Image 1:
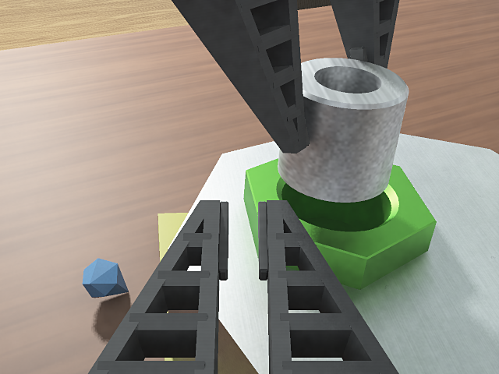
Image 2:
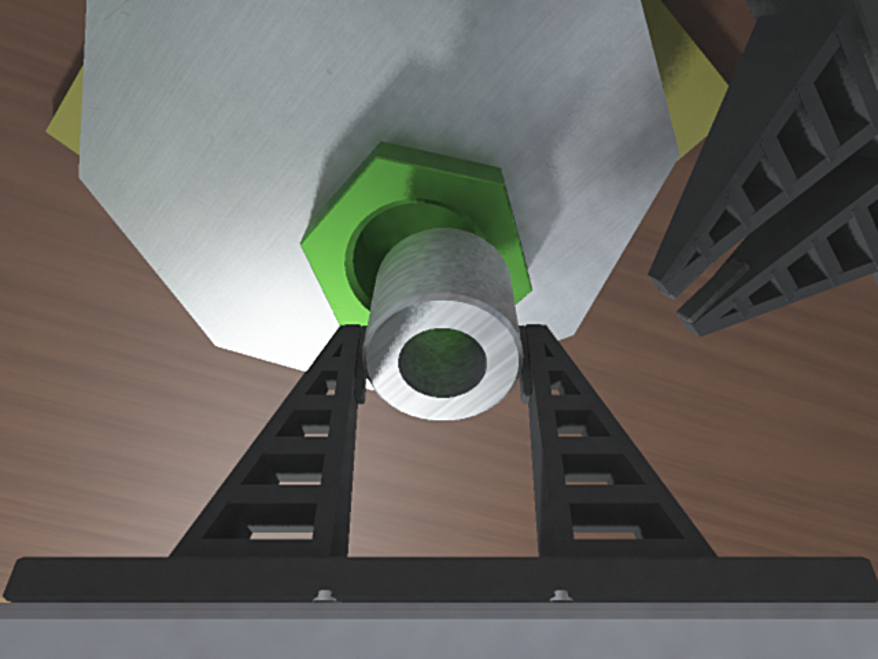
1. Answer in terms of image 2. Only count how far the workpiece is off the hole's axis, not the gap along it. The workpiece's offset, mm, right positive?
6.2 mm

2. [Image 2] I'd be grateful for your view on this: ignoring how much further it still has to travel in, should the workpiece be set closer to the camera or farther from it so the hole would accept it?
farther

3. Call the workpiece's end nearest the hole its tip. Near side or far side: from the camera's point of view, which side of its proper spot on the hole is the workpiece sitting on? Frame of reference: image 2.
Near side

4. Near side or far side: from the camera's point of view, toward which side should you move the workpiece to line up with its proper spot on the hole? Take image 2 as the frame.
Far side
